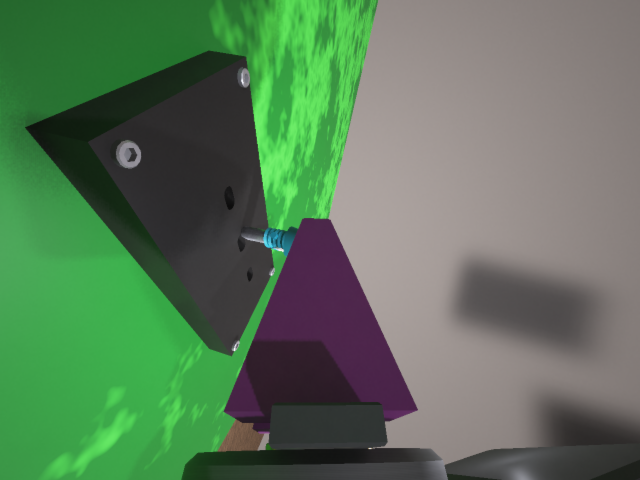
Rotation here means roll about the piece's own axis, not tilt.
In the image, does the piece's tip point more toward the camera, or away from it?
Away
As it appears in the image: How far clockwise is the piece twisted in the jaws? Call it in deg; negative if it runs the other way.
-29.3
